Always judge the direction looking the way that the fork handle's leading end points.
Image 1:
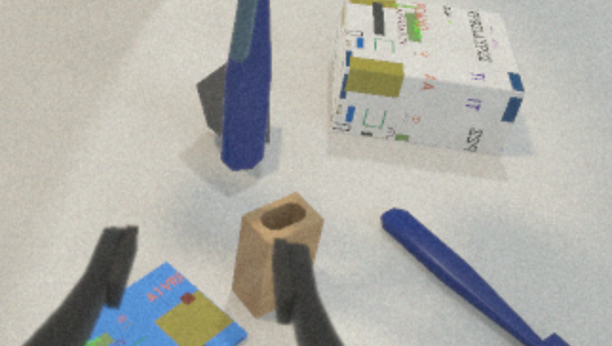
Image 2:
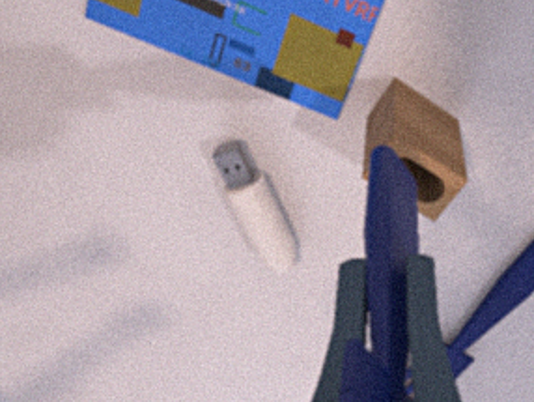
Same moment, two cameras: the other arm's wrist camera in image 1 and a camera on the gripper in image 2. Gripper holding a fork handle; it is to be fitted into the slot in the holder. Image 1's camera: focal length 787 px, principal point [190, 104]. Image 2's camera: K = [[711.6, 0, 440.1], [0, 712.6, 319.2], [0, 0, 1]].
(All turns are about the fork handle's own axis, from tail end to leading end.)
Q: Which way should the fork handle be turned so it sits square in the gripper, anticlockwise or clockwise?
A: Clockwise
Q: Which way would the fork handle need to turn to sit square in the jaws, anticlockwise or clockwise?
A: Clockwise
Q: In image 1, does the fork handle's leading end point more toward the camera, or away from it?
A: Away
